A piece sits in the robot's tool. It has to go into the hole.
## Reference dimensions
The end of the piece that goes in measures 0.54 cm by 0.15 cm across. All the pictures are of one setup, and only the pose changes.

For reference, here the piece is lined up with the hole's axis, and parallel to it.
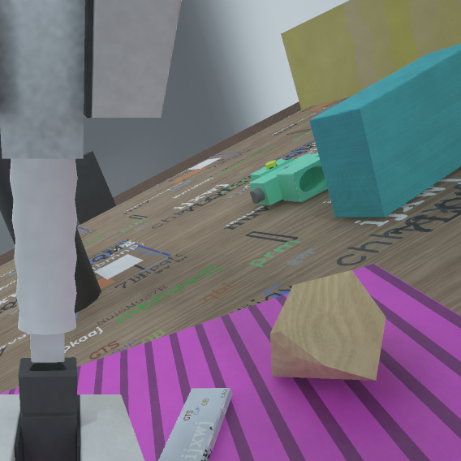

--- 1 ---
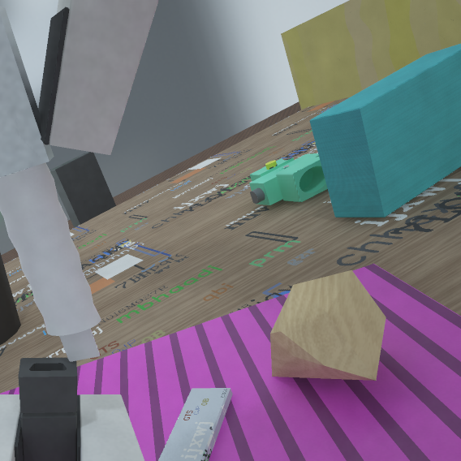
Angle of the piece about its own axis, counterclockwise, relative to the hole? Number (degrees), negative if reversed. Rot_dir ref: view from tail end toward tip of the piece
-10
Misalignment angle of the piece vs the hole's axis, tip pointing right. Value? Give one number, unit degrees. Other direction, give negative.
18
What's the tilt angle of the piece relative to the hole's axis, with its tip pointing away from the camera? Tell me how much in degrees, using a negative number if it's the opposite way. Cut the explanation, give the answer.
0
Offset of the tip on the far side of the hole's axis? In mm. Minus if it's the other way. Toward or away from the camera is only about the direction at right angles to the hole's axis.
1.5
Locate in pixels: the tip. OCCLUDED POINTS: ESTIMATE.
(85, 356)
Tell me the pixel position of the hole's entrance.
(48, 366)

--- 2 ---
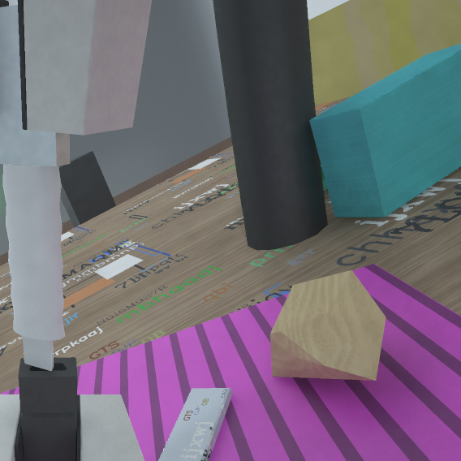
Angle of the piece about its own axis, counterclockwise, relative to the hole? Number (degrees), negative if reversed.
-30
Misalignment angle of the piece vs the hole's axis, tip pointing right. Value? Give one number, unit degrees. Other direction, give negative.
1
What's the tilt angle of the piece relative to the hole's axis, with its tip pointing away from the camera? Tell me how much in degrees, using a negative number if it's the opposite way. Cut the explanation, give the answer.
-3
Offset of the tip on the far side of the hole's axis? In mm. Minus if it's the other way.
0.2
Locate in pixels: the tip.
(40, 365)
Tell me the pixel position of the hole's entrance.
(48, 366)

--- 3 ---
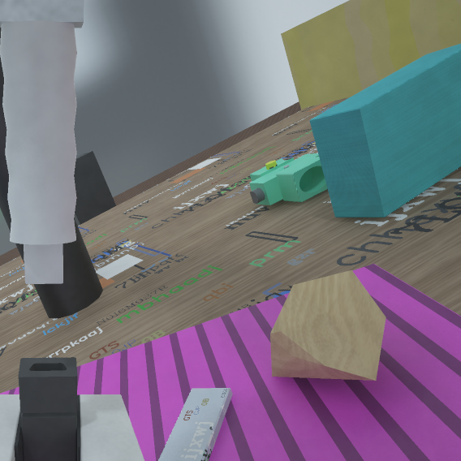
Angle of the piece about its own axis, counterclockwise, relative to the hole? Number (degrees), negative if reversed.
1
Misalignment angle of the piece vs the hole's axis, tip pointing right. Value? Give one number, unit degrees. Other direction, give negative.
0
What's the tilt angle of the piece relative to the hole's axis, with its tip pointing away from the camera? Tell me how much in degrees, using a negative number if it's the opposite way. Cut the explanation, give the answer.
-3
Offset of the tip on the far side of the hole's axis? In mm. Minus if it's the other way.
-2.8
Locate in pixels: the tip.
(44, 282)
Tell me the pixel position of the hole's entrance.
(48, 366)

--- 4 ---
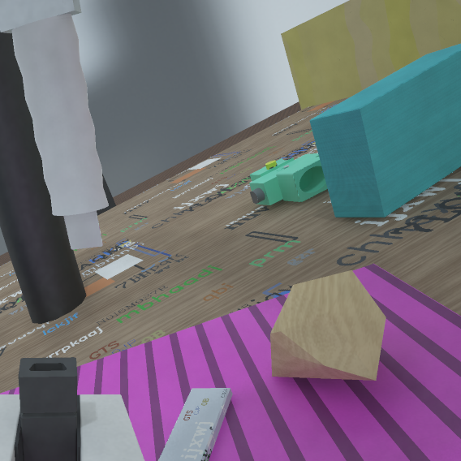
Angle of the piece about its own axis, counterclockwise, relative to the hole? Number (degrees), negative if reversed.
-17
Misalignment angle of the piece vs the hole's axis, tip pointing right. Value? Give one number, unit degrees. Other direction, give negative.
12
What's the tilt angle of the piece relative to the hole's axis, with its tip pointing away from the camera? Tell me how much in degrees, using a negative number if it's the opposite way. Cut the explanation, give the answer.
0
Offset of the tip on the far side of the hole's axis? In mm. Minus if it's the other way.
7.4
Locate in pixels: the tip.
(87, 246)
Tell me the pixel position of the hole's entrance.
(48, 366)

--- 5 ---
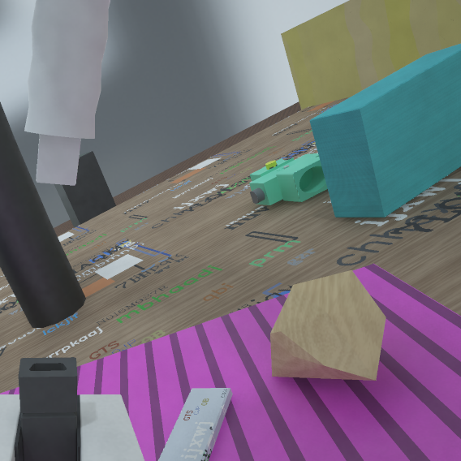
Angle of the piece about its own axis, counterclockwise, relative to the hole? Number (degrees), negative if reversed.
8
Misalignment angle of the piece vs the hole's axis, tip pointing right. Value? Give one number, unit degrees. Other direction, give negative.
-6
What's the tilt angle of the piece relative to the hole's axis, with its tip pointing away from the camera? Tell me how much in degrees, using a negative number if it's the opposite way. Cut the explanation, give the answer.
0
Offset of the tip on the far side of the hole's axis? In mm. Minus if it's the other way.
-0.8
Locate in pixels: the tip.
(55, 183)
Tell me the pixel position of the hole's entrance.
(48, 366)

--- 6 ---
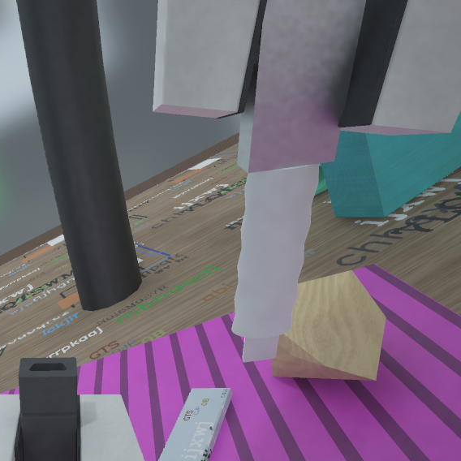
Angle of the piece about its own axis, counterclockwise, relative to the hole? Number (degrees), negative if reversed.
1
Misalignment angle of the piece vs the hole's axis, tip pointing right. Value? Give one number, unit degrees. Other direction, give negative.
5
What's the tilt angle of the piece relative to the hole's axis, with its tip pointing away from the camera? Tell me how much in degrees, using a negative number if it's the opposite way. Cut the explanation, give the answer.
9
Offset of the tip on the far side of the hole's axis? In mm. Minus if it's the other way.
7.4
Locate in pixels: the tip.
(257, 357)
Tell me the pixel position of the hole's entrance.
(48, 366)

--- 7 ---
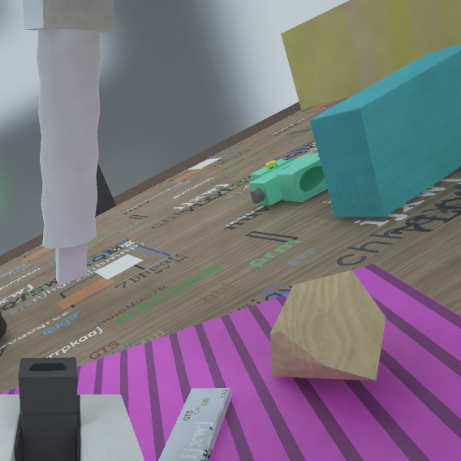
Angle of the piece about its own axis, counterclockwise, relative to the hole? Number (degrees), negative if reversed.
38
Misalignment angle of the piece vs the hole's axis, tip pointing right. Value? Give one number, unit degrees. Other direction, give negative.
0
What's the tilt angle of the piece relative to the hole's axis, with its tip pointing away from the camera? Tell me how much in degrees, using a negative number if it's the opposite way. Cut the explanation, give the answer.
2
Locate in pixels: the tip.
(70, 278)
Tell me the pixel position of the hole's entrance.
(48, 366)
